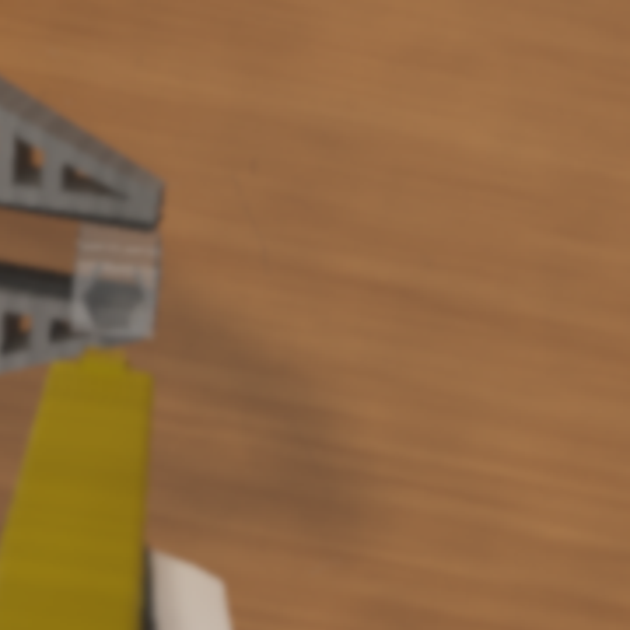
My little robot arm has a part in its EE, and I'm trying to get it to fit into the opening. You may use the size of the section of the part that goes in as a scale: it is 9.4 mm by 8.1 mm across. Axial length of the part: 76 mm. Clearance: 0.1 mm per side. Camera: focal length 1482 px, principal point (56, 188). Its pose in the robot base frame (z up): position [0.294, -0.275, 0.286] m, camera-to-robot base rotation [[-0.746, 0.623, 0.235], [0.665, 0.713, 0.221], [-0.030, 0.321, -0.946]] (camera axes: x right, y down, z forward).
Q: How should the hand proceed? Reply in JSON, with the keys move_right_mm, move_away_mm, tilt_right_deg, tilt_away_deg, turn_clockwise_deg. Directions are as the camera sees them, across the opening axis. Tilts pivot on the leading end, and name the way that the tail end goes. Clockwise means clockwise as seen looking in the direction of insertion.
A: {"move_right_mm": 1.1, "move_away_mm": 1.0, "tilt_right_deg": 2, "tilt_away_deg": 8, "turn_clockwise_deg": -2}
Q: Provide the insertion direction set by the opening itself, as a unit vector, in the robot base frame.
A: [-0.02, 0.02, -1.00]
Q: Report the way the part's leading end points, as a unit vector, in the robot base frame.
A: [0.05, 0.14, -0.99]
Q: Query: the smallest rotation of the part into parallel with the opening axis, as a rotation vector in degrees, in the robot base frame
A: [-7, 4, 0]
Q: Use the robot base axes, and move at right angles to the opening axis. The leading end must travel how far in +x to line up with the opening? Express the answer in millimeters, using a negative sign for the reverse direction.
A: 0
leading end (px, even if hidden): (102, 374)
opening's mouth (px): (115, 301)
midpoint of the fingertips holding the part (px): (55, 529)
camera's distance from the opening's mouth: 21.2 cm
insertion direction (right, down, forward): [0.06, -0.32, 0.94]
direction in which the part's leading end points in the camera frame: [0.08, -0.19, 0.98]
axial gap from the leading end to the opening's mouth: 26 mm
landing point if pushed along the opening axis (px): (107, 294)
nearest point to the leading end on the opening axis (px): (111, 382)
